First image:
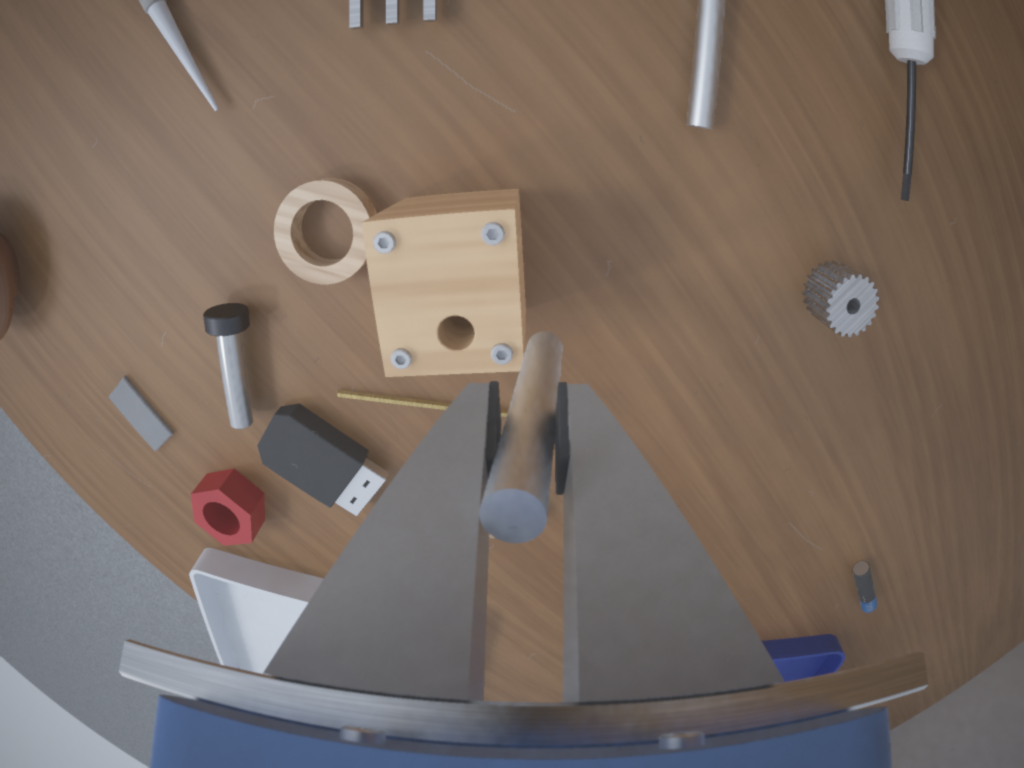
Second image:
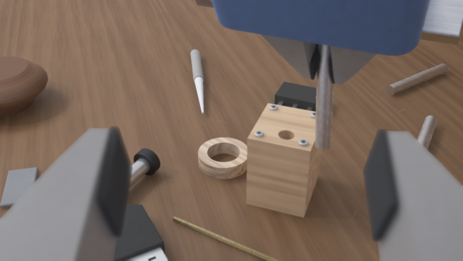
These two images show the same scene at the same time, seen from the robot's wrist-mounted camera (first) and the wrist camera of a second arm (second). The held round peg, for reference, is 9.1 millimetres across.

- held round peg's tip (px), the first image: (544, 348)
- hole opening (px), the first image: (456, 333)
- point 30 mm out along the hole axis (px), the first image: (437, 386)
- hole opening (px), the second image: (286, 134)
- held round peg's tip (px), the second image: (322, 145)
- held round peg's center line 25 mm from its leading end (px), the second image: (324, 106)
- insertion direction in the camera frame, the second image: [0.01, 0.83, 0.56]
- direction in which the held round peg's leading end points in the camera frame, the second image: [0.05, 0.88, 0.47]
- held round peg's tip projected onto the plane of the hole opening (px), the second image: (322, 146)
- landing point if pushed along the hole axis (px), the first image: (544, 347)

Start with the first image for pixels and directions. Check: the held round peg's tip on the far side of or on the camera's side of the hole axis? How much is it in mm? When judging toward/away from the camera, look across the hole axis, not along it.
0.4 mm to the far side

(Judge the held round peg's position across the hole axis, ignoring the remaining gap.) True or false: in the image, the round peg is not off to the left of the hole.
True

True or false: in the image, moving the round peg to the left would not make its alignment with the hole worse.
True

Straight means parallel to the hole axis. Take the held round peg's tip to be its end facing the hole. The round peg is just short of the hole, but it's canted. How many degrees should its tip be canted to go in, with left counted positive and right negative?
+5.3°

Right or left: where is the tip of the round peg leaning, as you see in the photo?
right

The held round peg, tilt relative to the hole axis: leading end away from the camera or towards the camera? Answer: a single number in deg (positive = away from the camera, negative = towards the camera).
3.8
